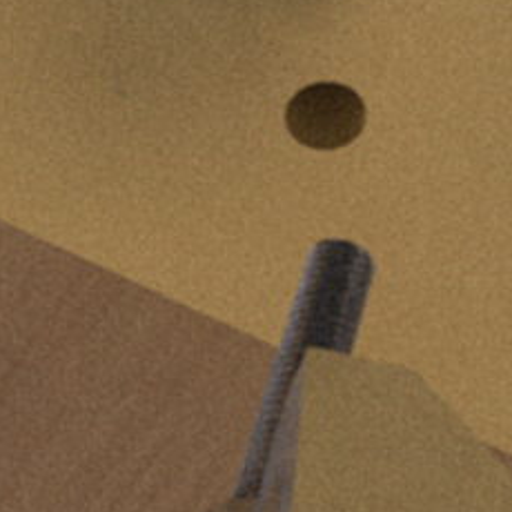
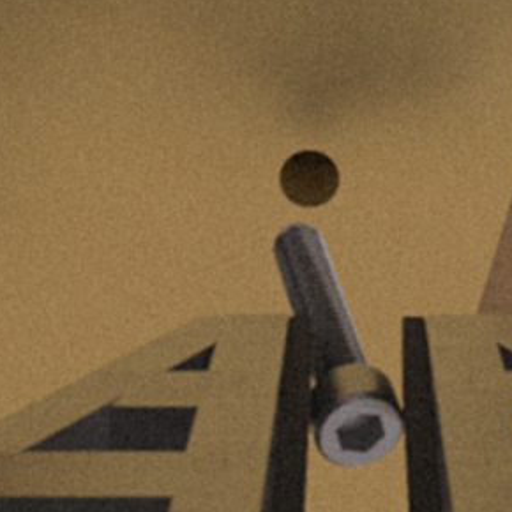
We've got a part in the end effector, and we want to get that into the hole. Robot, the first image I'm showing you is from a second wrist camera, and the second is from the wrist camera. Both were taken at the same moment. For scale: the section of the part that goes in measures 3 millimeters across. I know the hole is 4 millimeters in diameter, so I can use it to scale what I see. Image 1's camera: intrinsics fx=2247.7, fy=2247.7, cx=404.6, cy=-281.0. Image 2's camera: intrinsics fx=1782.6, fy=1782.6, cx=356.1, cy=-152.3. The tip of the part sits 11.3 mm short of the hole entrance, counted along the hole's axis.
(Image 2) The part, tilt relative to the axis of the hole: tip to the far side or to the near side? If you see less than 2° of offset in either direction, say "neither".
near side
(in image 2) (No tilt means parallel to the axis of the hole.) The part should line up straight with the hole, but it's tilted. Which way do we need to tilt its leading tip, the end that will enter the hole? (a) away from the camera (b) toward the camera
a
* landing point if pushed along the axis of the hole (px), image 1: (333, 110)
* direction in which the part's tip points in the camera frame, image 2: [-0.22, -0.36, 0.91]
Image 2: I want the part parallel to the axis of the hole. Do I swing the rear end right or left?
left
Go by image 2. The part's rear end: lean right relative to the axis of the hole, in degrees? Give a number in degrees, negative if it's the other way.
14
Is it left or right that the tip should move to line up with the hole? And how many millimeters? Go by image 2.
right, 0.4 mm
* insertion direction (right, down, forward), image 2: [0.00, -0.17, 0.98]
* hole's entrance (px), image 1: (325, 116)
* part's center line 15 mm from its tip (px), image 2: (353, 410)
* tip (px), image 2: (297, 243)
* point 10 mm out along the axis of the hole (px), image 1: (332, 247)
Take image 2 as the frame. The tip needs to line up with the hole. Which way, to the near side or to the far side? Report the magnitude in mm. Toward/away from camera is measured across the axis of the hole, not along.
far side, 0.2 mm
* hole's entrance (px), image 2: (309, 178)
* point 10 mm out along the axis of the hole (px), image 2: (304, 239)
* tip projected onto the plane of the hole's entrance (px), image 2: (302, 174)
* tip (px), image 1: (342, 260)
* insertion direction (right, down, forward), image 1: [-0.06, -0.41, 0.91]
